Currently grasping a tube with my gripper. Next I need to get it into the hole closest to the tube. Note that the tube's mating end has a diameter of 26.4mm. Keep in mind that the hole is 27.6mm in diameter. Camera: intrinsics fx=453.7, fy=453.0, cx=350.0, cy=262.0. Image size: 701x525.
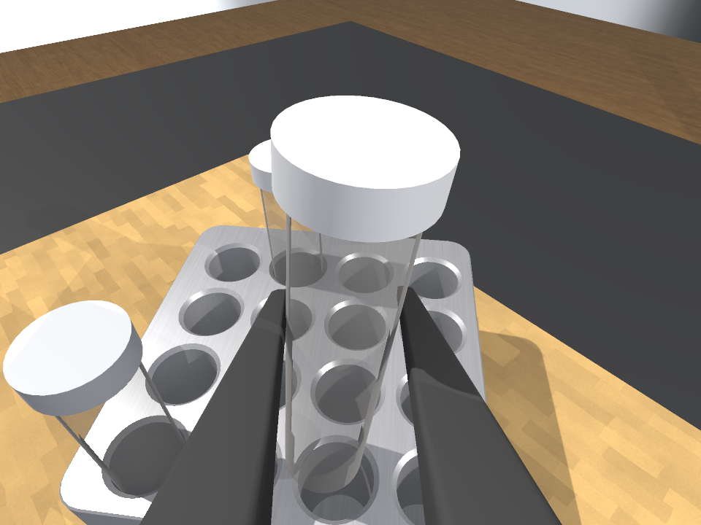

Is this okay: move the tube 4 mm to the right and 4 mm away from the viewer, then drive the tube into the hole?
No. That move goes the wrong way. Swing the tube's upper end 5.9° to the left, pivoting on its tip. Move the tube 4 mm to the right and 4 mm toward the viewer. Then guide it straight in.
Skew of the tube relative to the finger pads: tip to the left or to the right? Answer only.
left
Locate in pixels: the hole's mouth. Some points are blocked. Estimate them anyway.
[335, 476]
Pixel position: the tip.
[323, 454]
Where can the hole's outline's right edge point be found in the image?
[373, 472]
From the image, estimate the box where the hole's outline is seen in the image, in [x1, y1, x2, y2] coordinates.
[297, 439, 374, 518]
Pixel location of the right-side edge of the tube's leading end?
[356, 452]
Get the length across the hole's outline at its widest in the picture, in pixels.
79
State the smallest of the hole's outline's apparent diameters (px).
76
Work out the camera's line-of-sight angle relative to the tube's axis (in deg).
24.1
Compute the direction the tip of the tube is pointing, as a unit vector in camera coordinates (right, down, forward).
[-0.10, 0.73, 0.68]
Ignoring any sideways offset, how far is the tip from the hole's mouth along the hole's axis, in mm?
10 mm
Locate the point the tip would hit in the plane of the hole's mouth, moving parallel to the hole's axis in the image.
[324, 466]
